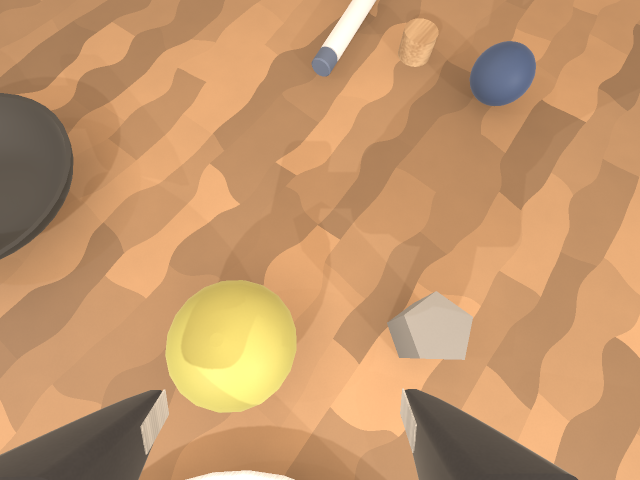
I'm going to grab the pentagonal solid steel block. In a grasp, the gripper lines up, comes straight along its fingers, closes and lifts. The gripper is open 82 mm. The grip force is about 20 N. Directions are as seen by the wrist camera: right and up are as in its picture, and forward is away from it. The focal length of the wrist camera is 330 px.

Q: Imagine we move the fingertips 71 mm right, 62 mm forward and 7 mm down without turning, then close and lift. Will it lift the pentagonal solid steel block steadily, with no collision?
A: Yes

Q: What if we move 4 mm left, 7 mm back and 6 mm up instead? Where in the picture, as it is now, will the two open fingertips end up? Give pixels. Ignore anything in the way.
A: (143, 393) and (393, 393)

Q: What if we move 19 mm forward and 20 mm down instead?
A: (188, 428) and (389, 427)

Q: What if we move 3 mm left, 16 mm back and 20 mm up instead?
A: (131, 362) and (403, 361)

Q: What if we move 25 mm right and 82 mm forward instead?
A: (272, 334) and (408, 334)

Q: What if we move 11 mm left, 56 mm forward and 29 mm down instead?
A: (197, 404) and (354, 403)

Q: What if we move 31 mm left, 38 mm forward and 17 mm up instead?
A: (139, 325) and (315, 324)

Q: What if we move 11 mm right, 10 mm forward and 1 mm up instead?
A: (208, 385) and (423, 385)

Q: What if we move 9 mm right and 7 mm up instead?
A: (194, 382) and (427, 381)
